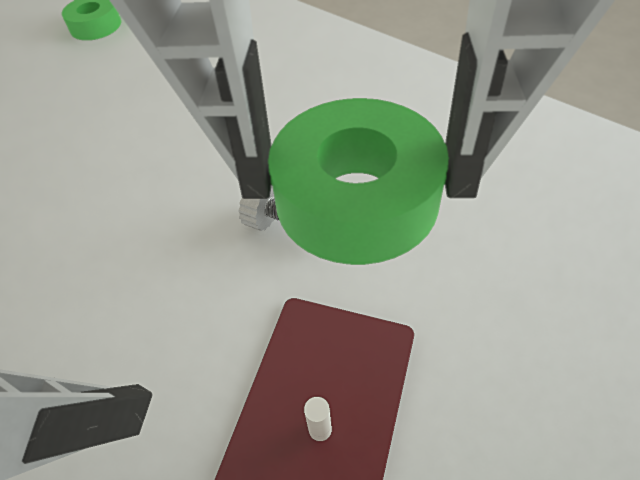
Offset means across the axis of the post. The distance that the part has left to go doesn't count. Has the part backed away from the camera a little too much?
Yes
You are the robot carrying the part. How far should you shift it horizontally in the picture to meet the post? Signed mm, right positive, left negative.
-14.5 mm
